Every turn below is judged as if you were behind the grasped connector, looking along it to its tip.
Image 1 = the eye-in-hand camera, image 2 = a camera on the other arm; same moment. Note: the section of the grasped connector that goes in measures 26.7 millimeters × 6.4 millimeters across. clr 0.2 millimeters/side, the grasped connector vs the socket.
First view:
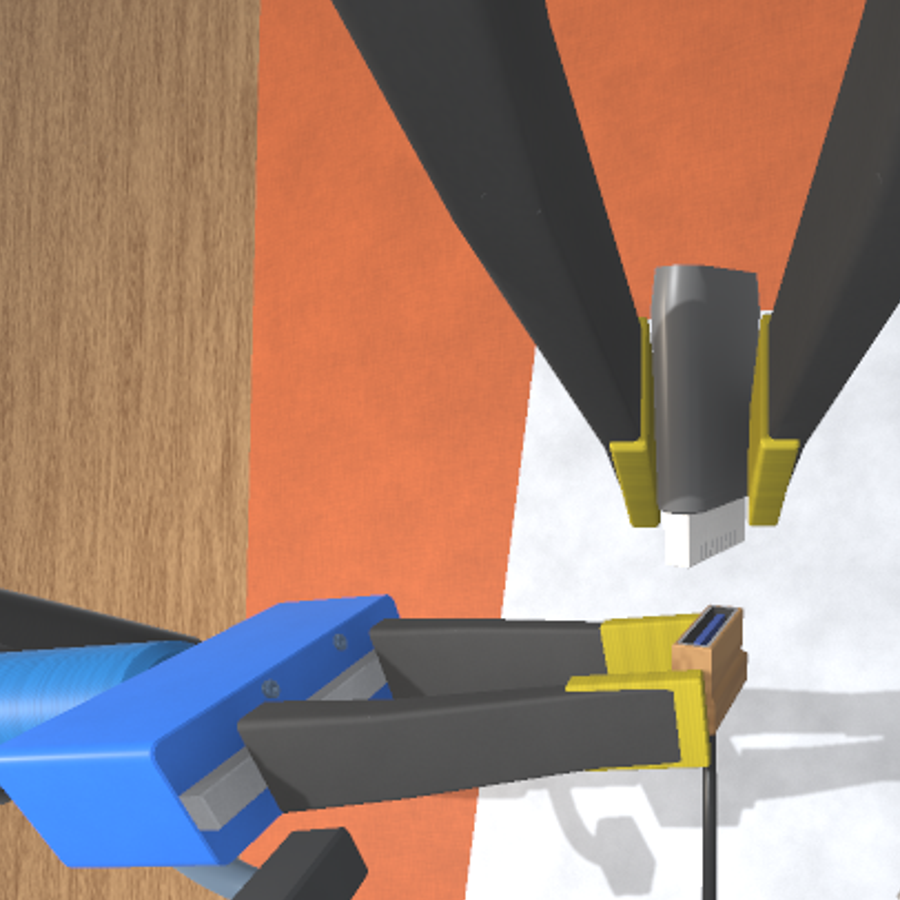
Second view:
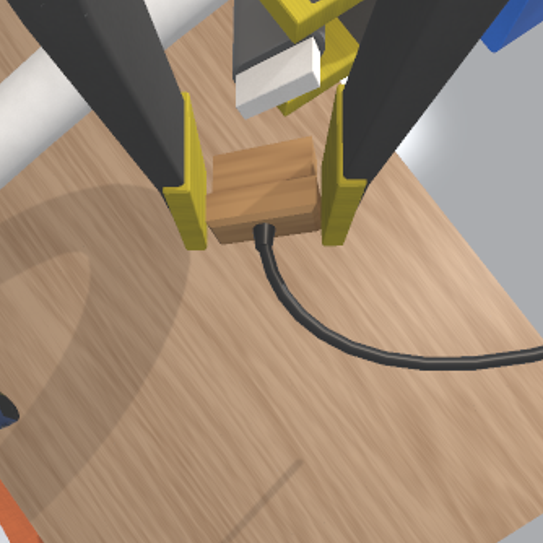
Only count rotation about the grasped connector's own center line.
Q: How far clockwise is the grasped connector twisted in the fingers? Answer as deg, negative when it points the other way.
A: 31

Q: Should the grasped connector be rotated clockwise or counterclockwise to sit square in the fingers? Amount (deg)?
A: 31° counterclockwise
